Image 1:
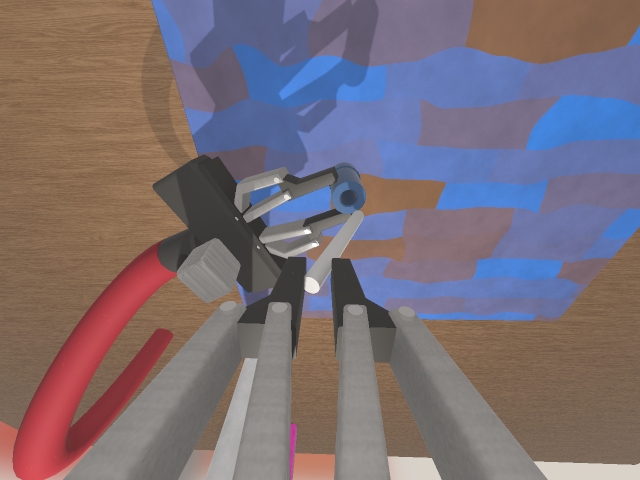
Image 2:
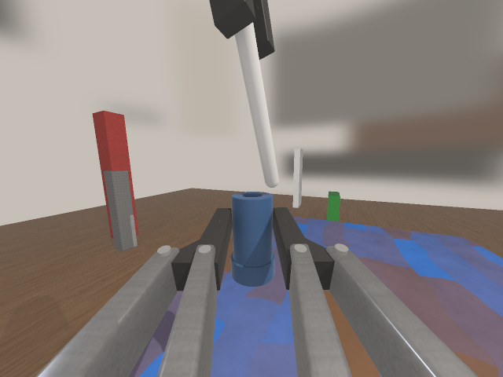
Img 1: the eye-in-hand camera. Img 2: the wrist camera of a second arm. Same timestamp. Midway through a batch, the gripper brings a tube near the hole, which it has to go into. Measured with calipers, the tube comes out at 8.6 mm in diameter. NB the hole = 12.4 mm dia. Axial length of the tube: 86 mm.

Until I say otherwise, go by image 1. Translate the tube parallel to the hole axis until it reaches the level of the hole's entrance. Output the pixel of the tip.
(358, 211)
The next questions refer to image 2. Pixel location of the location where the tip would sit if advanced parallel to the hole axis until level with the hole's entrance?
(272, 193)
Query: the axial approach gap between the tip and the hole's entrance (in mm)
5 mm
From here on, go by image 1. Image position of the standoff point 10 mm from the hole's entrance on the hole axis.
(350, 203)
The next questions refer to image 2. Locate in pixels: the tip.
(272, 186)
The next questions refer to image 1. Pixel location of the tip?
(359, 214)
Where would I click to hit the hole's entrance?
(348, 198)
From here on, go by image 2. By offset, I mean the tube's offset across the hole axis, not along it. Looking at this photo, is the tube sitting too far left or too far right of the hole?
It's sitting too far right.
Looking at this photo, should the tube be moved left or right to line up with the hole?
It should be moved left.
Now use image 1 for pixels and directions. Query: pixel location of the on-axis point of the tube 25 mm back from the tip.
(350, 227)
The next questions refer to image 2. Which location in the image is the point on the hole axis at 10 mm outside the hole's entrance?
(251, 178)
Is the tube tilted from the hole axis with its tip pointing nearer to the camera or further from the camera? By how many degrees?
further, 19°
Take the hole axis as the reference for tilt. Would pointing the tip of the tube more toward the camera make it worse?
No
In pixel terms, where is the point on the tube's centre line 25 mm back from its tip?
(265, 148)
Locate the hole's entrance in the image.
(252, 194)
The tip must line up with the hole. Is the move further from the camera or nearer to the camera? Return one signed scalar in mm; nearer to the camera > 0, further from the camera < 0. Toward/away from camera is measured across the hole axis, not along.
+4
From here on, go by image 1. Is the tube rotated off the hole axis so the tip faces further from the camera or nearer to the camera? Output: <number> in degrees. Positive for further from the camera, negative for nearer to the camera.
+10
